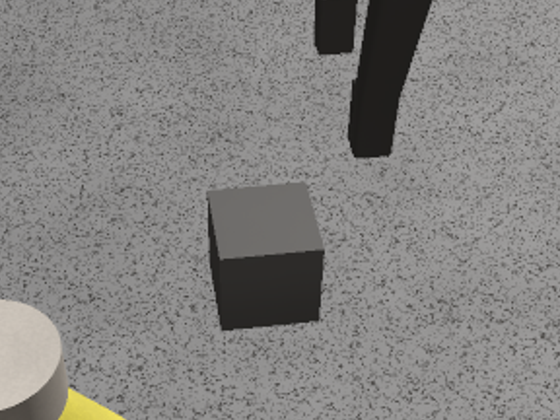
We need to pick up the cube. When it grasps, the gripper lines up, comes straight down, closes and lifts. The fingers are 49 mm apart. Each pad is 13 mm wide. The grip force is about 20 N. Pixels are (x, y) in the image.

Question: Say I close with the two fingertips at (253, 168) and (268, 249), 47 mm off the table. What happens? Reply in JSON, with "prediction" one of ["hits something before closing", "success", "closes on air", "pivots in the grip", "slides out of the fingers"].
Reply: {"prediction": "closes on air"}
